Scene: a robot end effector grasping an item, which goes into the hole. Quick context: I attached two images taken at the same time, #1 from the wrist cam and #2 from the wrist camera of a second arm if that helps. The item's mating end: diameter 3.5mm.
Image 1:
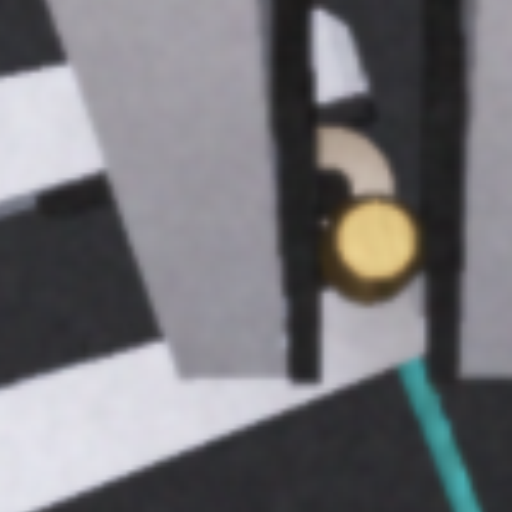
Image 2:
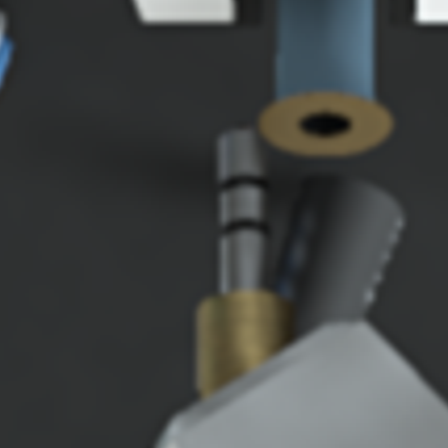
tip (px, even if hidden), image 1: (364, 265)
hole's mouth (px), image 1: (327, 192)
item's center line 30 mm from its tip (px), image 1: (372, 247)
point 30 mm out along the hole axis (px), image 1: (319, 182)
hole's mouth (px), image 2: (325, 124)
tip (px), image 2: (243, 133)
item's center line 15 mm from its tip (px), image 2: (247, 322)
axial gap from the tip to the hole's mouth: 0.2 mm
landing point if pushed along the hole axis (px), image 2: (243, 131)
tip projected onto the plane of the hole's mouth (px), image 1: (364, 265)
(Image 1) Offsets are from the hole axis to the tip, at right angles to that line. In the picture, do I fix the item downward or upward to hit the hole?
Fix it upward in the picture.
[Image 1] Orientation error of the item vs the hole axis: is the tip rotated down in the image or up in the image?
down
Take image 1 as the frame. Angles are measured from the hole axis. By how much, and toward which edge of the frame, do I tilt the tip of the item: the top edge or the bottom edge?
3° toward the top edge
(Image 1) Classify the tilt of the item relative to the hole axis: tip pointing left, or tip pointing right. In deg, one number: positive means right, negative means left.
-1
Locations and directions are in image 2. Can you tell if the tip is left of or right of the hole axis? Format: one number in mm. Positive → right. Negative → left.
-6.1
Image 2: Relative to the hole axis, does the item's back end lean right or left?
right
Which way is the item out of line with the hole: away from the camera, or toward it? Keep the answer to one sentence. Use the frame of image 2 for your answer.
It is out of line away from the camera.
